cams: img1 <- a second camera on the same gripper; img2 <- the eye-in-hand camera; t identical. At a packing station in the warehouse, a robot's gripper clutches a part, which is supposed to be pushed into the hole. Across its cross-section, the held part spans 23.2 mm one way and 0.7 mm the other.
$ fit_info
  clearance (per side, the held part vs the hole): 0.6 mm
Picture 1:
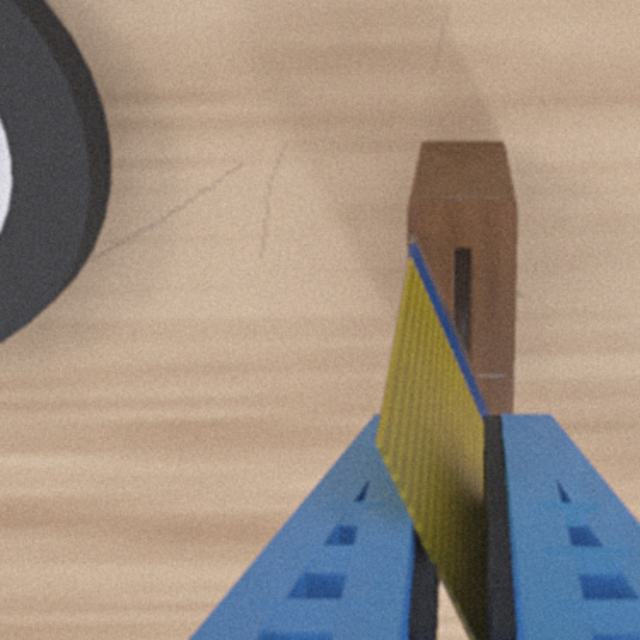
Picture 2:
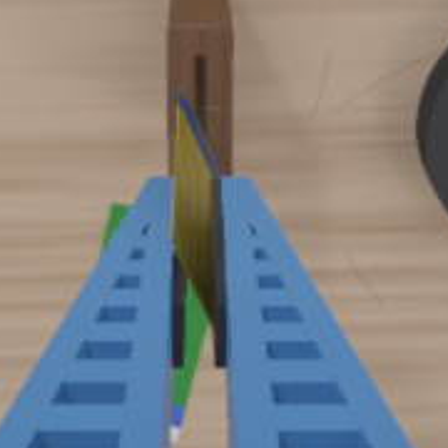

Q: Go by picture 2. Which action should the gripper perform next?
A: Twist the part 22.4° clockwise, as seen from its tail end. Move the part 0.8 mm left and 3.3 mm closer to the camera. Then push it straight in.

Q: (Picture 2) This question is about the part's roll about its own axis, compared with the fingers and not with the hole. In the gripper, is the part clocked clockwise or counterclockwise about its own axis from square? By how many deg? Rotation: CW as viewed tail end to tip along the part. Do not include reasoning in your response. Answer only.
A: 22.4° counterclockwise

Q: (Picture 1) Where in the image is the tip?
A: (454, 330)

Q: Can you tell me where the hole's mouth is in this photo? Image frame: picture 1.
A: (462, 354)

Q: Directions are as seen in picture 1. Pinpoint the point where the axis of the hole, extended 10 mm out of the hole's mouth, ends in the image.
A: (461, 385)

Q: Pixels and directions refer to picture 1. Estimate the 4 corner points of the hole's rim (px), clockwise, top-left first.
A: (454, 248), (470, 248), (469, 453), (453, 453)

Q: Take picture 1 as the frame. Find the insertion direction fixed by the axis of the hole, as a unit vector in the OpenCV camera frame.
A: [0.00, -0.40, 0.92]

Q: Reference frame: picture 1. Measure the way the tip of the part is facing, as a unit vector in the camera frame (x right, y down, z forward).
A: [0.00, -0.40, 0.92]

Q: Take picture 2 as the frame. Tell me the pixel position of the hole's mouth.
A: (199, 119)

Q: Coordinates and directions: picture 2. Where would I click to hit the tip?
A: (204, 139)

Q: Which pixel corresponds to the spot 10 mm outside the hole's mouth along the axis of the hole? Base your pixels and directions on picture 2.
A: (200, 141)

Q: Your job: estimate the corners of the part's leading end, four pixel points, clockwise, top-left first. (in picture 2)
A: (178, 86), (182, 85), (229, 191), (225, 192)

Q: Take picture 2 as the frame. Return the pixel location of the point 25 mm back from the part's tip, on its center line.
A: (205, 201)

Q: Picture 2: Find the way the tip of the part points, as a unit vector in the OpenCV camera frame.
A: [0.00, -0.26, 0.96]

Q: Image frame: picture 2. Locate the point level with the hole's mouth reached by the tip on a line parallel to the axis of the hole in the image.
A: (204, 136)

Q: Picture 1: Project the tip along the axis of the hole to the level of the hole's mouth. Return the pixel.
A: (454, 326)
